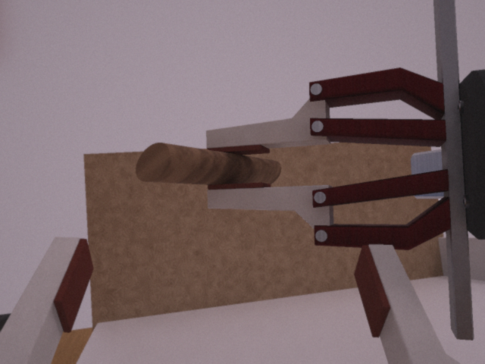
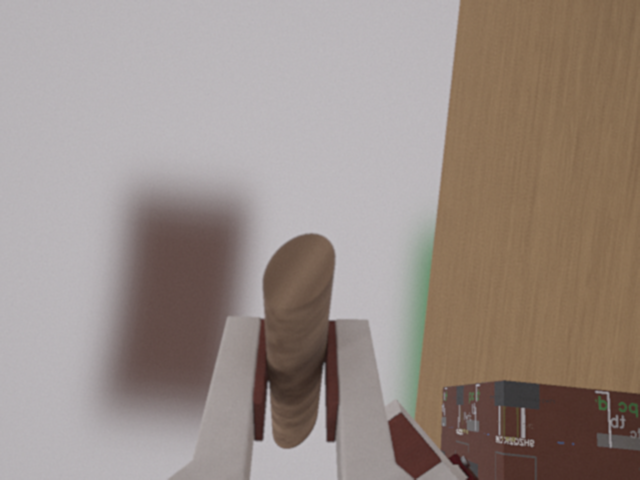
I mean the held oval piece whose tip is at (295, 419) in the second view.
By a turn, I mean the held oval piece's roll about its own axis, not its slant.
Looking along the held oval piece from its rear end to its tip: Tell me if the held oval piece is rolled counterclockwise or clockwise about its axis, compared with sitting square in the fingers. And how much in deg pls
clockwise, 27 degrees
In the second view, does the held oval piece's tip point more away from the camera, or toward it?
away
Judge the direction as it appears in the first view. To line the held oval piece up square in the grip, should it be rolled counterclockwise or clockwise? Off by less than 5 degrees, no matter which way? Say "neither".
clockwise
